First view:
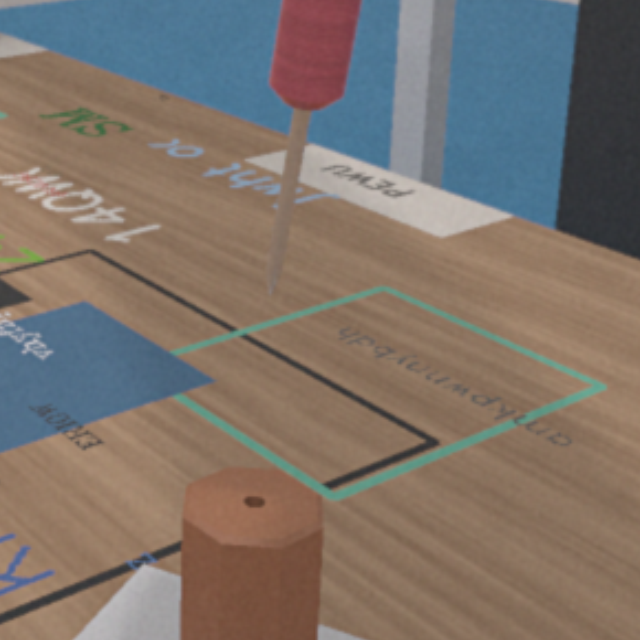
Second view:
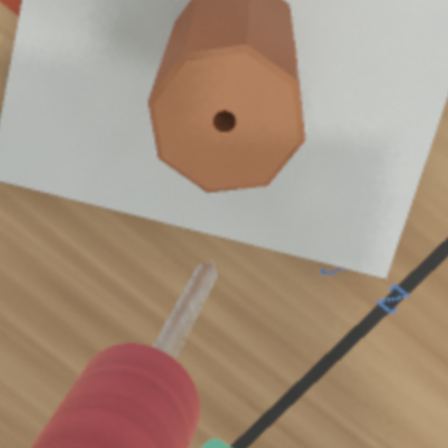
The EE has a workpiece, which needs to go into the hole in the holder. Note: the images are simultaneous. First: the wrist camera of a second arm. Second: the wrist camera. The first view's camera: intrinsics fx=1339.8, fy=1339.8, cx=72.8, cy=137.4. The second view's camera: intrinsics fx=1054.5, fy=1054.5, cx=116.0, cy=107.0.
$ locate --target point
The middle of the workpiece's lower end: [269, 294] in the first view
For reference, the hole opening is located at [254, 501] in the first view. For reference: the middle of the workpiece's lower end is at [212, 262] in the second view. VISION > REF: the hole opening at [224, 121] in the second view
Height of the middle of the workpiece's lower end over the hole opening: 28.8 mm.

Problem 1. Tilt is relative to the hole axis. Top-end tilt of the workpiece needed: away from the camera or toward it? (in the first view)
The top end needs tilting 7° away from the camera.

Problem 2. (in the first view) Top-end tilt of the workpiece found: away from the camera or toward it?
The top end is tilted 7° toward the camera.

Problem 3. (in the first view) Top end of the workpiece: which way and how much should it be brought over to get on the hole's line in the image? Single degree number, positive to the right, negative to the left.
-7°

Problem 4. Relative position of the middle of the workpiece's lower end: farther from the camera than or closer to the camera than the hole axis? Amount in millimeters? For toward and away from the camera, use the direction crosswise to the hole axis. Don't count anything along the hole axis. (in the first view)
5.2 mm farther
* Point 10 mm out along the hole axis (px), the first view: [257, 437]
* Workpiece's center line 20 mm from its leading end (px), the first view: [293, 161]
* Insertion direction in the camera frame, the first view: [0.01, 0.96, 0.29]
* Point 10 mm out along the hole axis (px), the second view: [221, 149]
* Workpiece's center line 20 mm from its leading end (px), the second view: [168, 344]
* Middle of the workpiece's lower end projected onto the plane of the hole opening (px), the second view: [222, 160]
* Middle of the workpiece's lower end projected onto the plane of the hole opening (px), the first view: [262, 482]
